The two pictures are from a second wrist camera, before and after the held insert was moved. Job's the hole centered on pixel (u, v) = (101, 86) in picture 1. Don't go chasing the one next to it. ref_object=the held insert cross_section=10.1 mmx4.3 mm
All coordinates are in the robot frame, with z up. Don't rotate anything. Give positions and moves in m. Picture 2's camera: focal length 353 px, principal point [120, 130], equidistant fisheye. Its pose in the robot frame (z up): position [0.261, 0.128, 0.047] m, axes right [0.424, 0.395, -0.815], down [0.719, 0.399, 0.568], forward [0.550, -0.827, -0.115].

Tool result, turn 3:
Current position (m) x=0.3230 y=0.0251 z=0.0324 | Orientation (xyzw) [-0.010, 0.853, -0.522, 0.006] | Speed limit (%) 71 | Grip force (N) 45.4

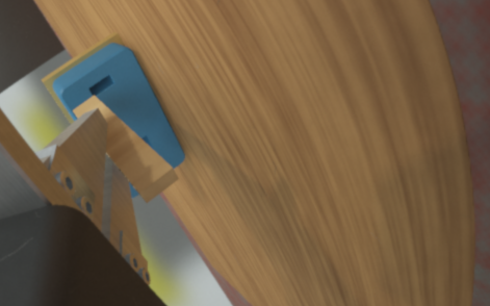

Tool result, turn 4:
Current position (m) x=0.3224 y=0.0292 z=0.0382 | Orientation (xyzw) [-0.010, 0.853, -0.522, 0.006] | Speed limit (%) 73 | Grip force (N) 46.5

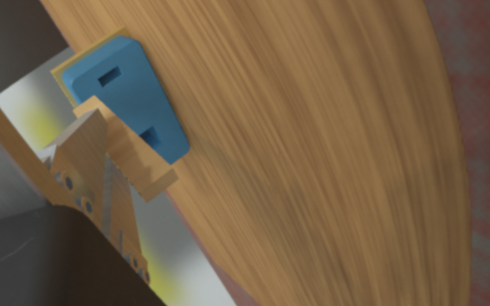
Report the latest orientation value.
[-0.010, 0.853, -0.522, 0.006]

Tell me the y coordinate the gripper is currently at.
0.0292 m
